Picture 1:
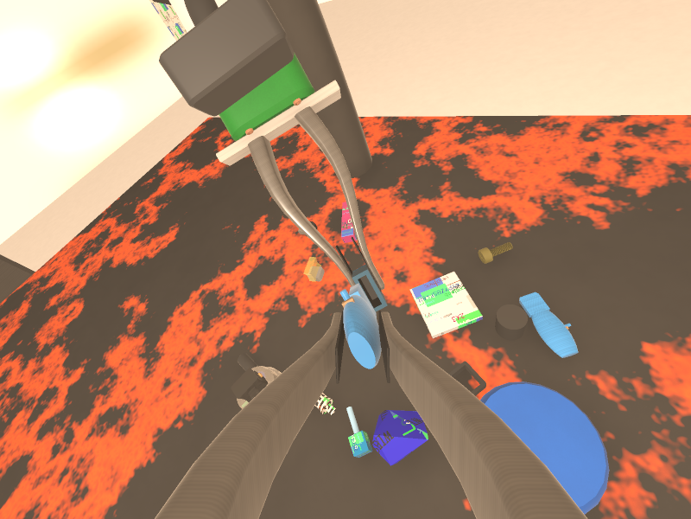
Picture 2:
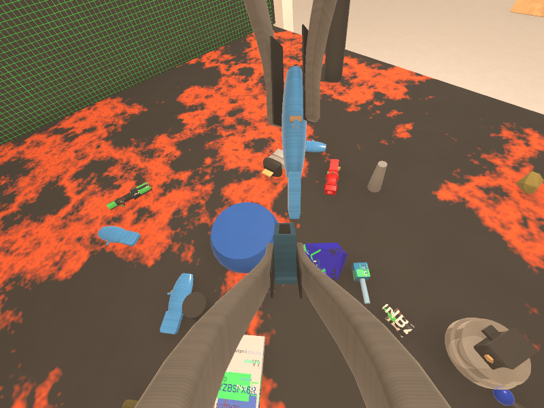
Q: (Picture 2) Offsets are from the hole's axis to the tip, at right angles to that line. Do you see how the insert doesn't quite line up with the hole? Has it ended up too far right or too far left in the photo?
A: It's ended up too far right.
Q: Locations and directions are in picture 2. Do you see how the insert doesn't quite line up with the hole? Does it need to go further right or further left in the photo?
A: It needs to go further left.
